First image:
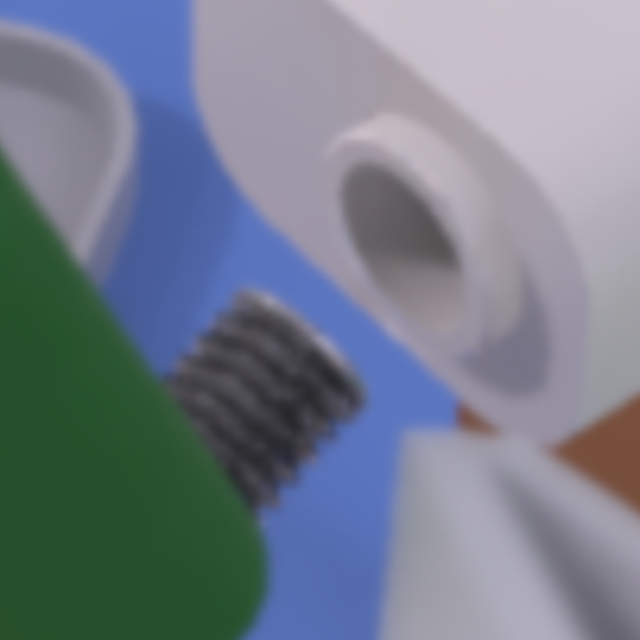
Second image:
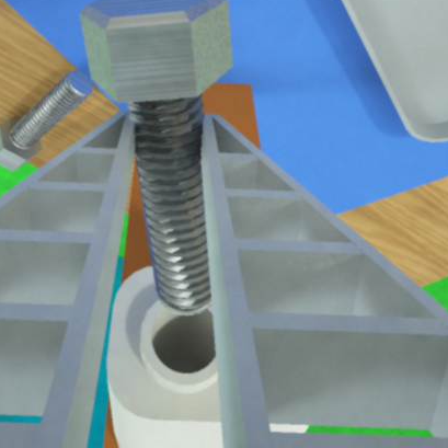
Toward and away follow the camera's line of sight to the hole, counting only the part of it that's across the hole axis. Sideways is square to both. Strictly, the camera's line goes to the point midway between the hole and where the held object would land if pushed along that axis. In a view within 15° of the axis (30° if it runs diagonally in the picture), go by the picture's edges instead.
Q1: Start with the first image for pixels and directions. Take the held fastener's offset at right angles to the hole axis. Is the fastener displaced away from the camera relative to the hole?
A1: Yes
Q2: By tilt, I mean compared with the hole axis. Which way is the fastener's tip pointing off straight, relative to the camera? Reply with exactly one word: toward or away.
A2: toward
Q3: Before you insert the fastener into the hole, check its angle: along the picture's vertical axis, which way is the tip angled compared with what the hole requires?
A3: Up
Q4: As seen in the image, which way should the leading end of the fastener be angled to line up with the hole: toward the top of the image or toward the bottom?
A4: bottom
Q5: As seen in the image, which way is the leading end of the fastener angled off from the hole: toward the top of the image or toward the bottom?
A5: top
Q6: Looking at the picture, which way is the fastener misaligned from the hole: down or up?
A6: Down
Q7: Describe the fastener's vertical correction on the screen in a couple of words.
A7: Move it up
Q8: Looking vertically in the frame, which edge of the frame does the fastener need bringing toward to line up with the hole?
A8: The top edge
